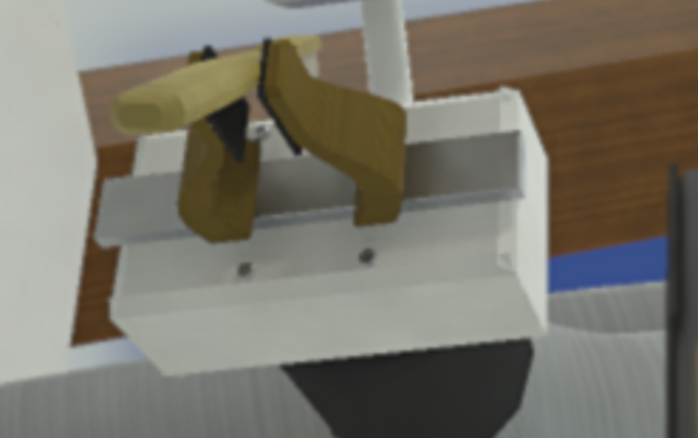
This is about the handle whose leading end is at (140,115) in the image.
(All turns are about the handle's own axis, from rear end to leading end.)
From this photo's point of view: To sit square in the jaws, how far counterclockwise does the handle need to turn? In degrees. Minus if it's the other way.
5.5
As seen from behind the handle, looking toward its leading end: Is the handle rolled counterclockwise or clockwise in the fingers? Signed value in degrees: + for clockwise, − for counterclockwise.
-5.5
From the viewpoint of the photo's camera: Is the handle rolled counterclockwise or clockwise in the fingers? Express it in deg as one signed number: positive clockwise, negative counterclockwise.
5.5
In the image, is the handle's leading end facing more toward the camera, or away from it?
toward
